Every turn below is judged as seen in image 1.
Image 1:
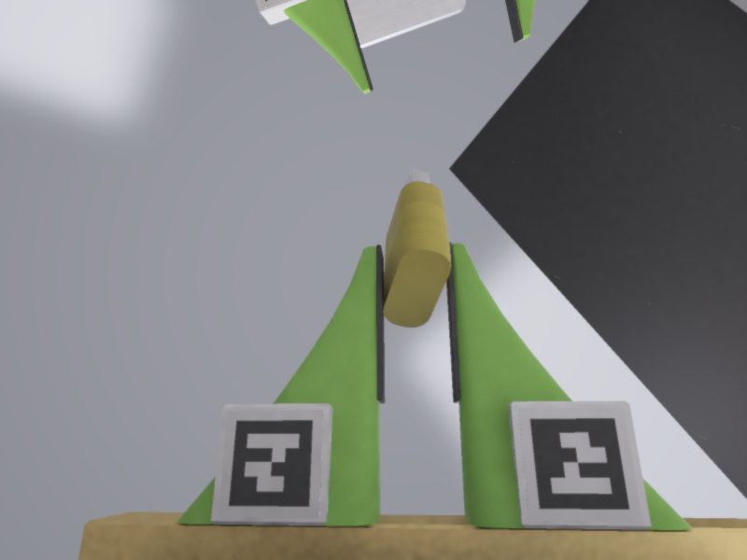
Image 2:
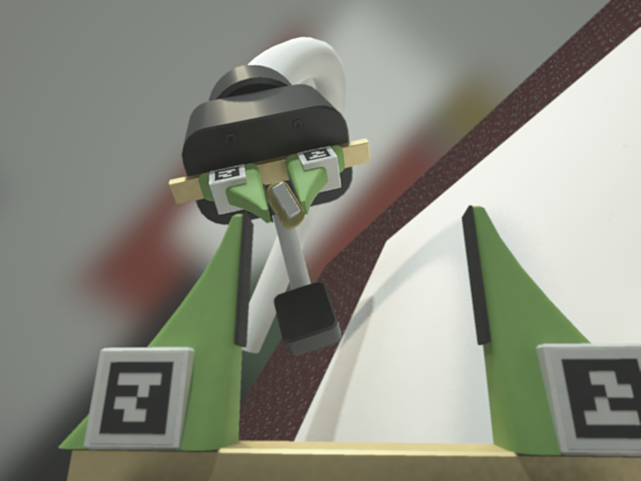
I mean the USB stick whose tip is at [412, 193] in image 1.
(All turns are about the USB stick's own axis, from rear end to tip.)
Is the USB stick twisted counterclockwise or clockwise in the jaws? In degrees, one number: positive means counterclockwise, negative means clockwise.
-18

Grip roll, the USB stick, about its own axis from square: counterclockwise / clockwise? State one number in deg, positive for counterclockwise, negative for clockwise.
-18
